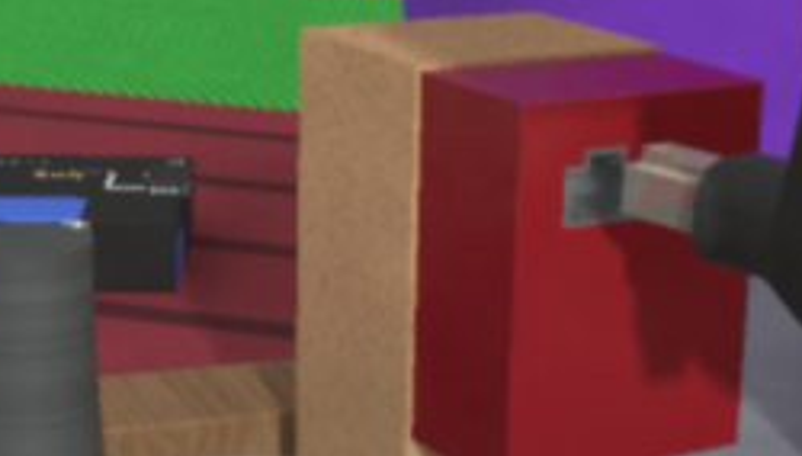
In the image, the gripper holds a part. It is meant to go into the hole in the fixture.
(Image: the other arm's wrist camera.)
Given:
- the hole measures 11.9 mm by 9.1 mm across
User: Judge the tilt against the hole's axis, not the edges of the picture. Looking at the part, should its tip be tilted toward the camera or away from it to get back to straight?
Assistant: away

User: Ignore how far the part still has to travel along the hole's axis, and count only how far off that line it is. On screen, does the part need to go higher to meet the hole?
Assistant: No

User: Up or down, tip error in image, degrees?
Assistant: Down 2.7°
